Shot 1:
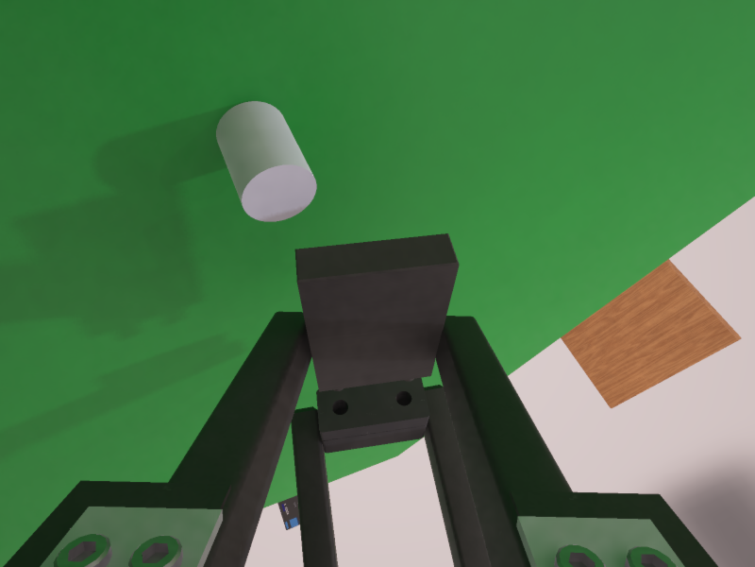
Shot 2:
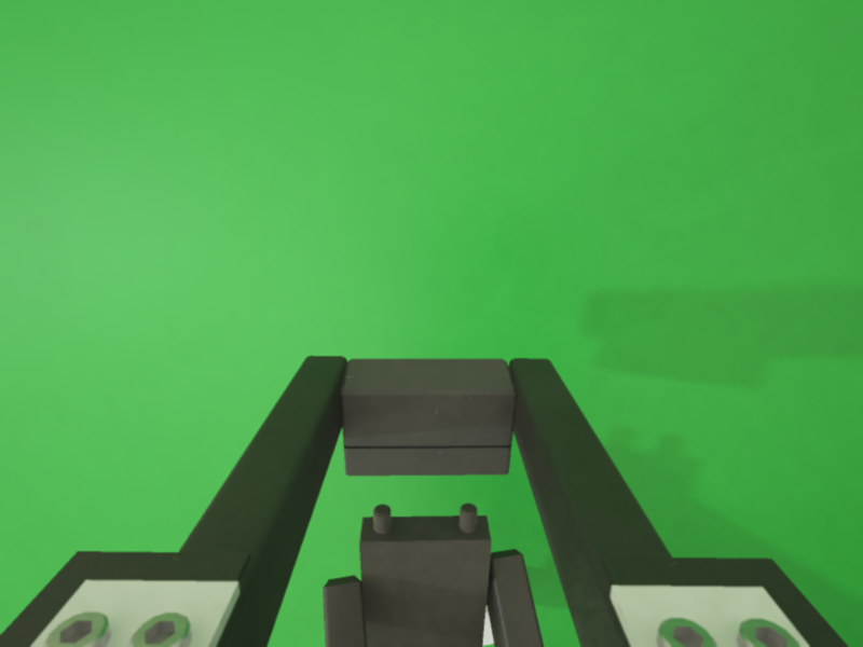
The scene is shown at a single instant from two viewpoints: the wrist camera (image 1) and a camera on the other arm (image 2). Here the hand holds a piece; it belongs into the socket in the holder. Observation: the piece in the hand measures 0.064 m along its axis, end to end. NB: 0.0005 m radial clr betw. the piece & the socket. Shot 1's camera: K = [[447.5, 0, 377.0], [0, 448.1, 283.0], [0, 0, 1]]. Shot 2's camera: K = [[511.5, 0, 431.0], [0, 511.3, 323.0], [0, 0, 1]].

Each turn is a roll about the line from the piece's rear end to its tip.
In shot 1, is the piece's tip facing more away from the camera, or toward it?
Away
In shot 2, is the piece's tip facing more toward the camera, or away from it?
Toward
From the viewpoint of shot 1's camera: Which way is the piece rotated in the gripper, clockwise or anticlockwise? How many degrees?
Anticlockwise, 10°
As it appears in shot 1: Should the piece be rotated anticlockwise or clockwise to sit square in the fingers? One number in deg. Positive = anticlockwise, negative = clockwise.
-10
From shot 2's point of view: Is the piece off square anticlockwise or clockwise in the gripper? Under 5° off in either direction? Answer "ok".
Clockwise
